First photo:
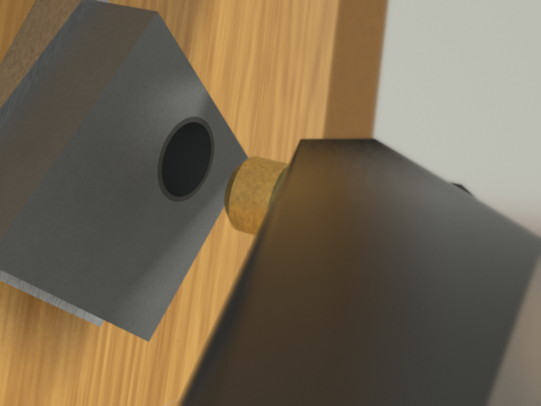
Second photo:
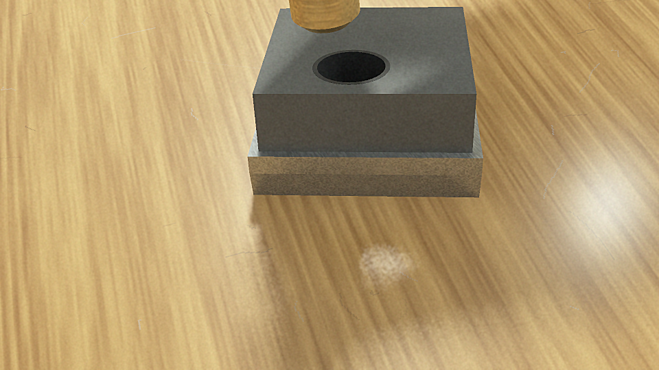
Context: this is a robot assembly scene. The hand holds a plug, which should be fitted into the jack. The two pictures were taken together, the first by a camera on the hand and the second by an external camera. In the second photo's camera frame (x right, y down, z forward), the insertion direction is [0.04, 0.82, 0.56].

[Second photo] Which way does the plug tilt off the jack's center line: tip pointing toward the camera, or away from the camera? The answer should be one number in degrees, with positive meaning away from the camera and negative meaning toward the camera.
5
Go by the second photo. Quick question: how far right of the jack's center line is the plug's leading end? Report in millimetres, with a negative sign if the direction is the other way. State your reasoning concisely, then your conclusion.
Tip at (326, 21), jack at (351, 66)
Gap along the axis ≈ 11.9 mm
Pushed straight in, it lands at (328, 64)
Its miss has a component of 22.5 px left
Scale that way ≈ 3.91 px/mm
Offset = 22.5 / 3.91 = 5.8 mm
So: -5.8
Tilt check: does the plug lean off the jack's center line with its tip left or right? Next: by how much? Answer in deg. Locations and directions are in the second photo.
Right, 4°
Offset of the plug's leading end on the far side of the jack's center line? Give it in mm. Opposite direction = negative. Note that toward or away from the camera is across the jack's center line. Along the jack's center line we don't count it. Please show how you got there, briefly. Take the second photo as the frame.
The second photo: tip at (326, 21), jack at (351, 66)
The first photo: tip at (237, 190), jack at (187, 159)
Let g be the gap along the axis, d the offset away from the second photo's camera, and s the offset to the right in the second photo
s ≈ -5.8 mm
In the second photo it looks 11.4 mm out along the axis: 0.9 g + 0.44 d + 0.01 s = 11.4
In the first photo it looks 3.2 mm across the axis (down is positive): 0.96 d - 0.28 s = 3.2
Solving: g = 11.9 mm, d = 1.6 mm
So: 1.6
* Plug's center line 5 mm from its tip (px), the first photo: (257, 196)
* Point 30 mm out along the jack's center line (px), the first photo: (303, 197)
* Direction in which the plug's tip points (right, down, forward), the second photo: [0.11, 0.77, 0.63]
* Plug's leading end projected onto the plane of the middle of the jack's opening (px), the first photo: (195, 176)
